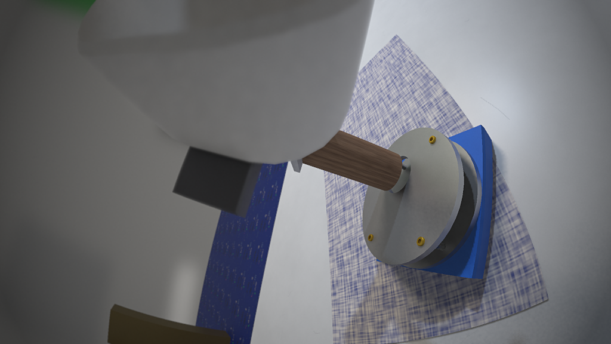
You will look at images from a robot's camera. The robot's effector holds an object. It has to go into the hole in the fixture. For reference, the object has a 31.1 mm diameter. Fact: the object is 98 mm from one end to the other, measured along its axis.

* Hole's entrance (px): (397, 174)
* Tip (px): (390, 171)
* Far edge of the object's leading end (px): (381, 168)
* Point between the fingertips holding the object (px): (305, 143)
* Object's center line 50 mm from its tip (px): (333, 150)
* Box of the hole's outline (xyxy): [385, 156, 410, 193]
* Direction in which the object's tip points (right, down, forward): [0.93, 0.30, 0.21]
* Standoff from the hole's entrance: 7 mm
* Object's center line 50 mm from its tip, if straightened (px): (335, 149)
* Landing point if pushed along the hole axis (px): (396, 174)
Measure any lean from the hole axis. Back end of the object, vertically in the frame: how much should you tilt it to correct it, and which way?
2°, up
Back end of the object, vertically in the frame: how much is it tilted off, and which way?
2°, down
